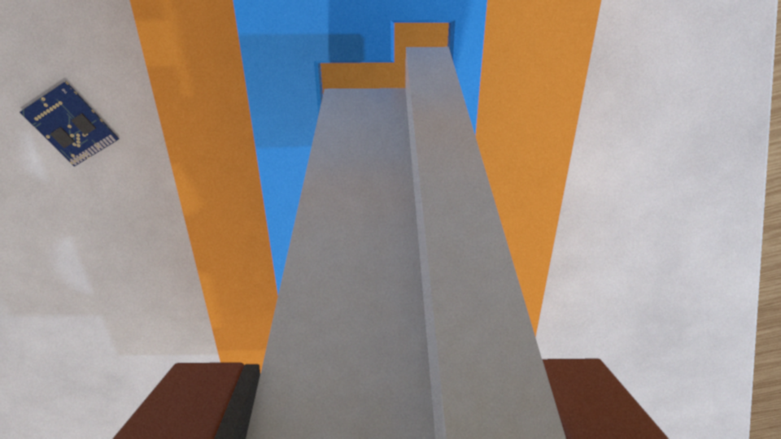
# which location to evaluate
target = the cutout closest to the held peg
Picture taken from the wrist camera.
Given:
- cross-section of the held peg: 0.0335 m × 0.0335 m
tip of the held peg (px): (385, 105)
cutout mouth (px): (383, 89)
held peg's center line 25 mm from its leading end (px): (386, 145)
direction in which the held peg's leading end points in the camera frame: [-0.01, -0.57, 0.82]
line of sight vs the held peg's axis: 23°
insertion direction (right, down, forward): [-0.01, -0.57, 0.82]

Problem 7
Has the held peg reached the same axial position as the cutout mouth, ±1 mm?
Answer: no
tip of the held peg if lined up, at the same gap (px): (383, 104)
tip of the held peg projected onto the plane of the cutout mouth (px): (385, 90)

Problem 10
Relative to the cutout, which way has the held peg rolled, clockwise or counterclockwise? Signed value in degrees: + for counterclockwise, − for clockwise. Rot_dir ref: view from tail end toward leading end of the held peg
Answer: 0
